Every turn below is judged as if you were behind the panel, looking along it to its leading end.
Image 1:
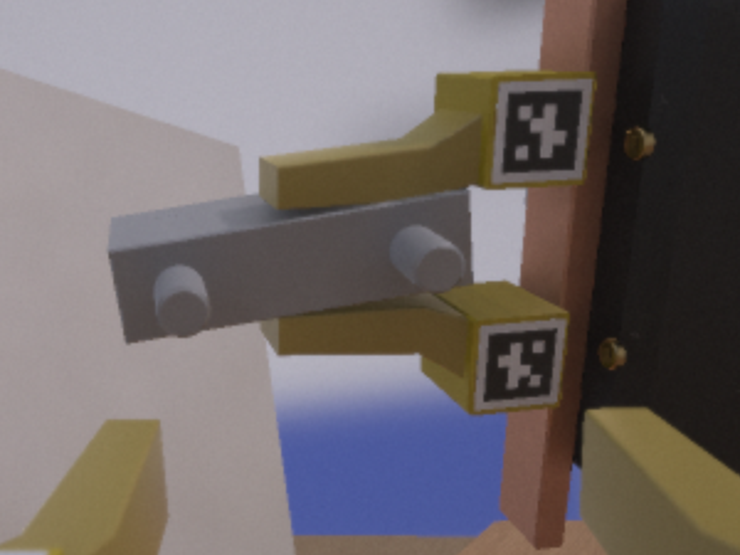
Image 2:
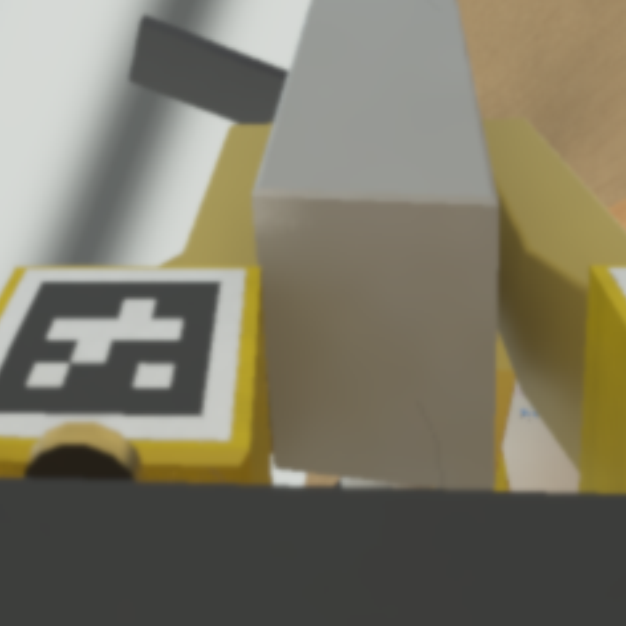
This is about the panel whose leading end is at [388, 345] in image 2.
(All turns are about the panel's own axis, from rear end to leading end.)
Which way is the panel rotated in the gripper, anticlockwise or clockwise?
Clockwise
